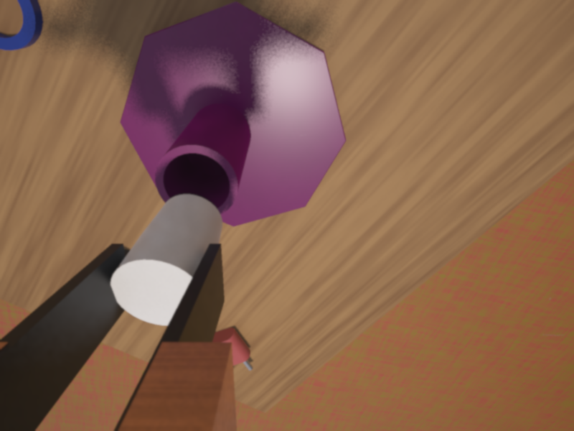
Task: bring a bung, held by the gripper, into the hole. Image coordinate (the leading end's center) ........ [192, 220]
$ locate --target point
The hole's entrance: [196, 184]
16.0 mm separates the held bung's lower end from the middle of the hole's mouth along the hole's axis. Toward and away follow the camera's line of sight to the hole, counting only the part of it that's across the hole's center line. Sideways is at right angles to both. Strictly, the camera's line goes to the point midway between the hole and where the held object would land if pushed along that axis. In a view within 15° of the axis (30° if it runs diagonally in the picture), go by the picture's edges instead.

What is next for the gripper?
Tilt the bung's tail end 5° toward the viewer, pivoting on its leading end. Shift the bung 4.3 mm to the left and 7.3 mm toward the viewer. Then guide it straight in.

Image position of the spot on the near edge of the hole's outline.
[209, 156]

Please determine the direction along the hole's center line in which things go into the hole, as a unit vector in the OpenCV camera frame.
[0.00, -0.51, 0.86]

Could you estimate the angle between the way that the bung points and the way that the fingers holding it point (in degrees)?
16

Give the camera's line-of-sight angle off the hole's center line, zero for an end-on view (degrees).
29

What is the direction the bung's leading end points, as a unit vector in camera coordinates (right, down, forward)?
[0.05, -0.57, 0.82]

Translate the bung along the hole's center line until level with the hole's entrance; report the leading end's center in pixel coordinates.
[200, 201]

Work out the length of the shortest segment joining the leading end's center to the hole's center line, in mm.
8.5
